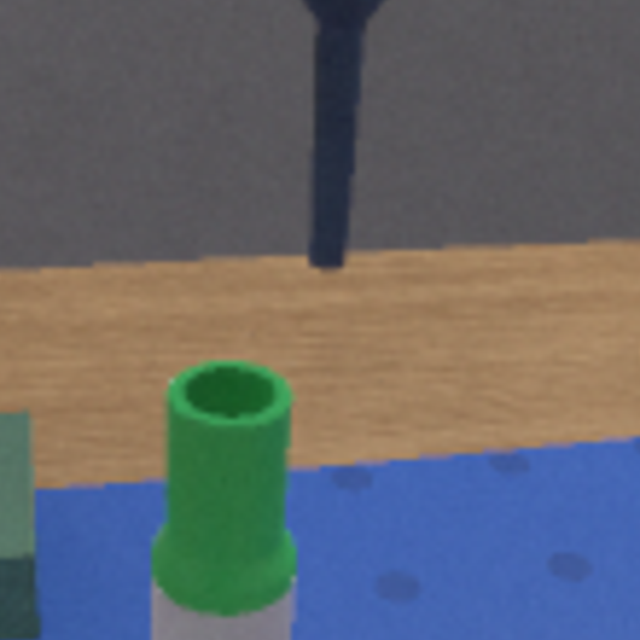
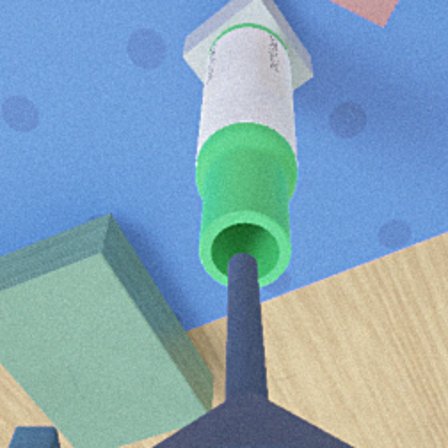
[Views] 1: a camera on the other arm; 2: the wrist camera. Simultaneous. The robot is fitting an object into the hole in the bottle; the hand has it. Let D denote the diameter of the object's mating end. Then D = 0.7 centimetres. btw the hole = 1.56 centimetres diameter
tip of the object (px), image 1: [327, 261]
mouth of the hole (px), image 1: [229, 391]
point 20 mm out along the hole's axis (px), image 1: [233, 283]
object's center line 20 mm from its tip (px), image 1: [334, 141]
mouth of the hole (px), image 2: [245, 252]
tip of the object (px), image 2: [242, 265]
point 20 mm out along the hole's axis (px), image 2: [244, 307]
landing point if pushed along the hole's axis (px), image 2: [244, 194]
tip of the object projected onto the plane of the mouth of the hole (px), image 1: [317, 406]
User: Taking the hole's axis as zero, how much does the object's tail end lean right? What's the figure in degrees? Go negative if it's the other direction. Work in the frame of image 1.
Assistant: 0
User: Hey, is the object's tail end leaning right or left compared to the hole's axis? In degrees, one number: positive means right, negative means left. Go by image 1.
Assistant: 0
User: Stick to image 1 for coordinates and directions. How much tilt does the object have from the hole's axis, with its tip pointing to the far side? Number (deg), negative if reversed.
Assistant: 2
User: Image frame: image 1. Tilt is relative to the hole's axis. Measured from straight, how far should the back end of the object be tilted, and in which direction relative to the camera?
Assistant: 2°, away from the camera
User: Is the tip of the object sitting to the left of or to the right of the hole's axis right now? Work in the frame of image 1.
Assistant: right
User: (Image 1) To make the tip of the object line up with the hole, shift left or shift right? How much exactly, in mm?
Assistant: 14.4 mm left
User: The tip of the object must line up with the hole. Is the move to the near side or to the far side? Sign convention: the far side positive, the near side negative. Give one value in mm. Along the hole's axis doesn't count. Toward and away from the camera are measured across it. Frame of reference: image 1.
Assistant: 3.0
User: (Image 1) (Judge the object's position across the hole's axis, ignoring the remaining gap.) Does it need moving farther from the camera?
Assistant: Yes.
